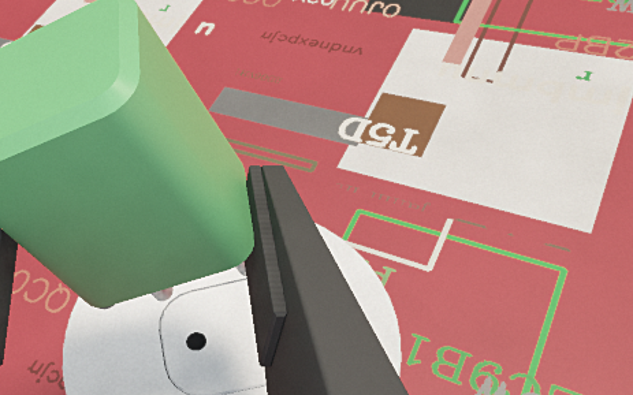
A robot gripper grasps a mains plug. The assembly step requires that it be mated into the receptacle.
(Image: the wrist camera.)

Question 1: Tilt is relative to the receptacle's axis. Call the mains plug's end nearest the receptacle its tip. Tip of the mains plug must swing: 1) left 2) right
1

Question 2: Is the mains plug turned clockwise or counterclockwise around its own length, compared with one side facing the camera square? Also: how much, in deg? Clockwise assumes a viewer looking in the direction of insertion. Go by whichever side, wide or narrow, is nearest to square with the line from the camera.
29.4° clockwise

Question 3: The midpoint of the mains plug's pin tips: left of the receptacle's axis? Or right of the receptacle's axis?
left

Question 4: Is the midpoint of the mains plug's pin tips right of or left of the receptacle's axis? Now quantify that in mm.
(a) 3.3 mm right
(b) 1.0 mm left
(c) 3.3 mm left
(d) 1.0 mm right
c

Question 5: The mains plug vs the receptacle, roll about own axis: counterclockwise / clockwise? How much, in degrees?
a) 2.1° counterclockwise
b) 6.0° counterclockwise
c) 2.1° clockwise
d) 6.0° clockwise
d

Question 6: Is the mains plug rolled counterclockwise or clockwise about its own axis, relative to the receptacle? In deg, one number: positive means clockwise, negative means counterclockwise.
+6.0

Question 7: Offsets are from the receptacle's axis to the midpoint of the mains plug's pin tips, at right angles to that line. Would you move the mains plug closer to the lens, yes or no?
No

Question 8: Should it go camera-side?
No.
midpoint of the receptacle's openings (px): (235, 332)
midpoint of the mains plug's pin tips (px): (206, 280)
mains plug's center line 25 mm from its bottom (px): (149, 216)
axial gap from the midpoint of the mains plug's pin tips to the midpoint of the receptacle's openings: 27.1 mm
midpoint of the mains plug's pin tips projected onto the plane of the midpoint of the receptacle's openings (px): (224, 344)
